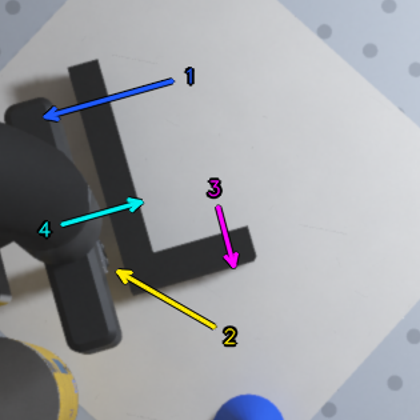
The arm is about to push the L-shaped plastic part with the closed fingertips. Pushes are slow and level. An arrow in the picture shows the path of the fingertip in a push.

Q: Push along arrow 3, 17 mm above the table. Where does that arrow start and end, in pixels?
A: From [218, 207] to [233, 265]

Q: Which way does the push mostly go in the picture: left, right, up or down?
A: down

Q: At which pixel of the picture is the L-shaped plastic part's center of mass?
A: [141, 201]

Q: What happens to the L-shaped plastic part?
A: It slides, and turns clockwise by about 15° (seen from above).
